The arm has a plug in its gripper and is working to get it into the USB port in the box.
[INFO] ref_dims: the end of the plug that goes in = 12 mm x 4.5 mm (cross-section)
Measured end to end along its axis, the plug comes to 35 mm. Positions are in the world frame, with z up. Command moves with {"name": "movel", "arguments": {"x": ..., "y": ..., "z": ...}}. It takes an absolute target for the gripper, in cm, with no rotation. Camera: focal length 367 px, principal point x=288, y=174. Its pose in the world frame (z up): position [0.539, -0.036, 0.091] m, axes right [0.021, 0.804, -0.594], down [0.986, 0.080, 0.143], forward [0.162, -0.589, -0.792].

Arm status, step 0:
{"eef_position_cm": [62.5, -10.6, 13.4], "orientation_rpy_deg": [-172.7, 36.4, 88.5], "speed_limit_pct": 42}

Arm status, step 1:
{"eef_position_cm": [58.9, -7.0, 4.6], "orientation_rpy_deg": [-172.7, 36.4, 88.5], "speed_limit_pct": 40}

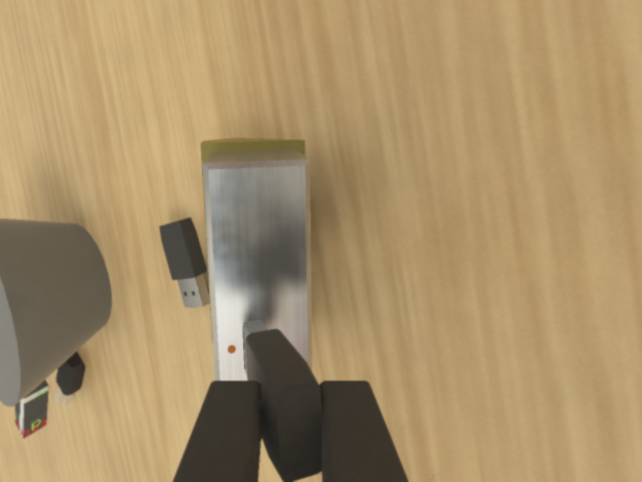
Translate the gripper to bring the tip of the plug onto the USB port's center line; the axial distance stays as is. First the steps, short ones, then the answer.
Now at [58.9, -7.0, 4.6]
Move by [0.2, 0.0, 0.0]
x: 58.9 + 0.2 = 59.1
y: -7.0 + 0.0 = -7.0
z: 4.6 + 0.0 = 4.6
Answer: {"name": "movel", "arguments": {"x": 59.1, "y": -7.0, "z": 4.6}}

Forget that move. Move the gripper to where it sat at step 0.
{"name": "movel", "arguments": {"x": 62.5, "y": -10.6, "z": 13.4}}
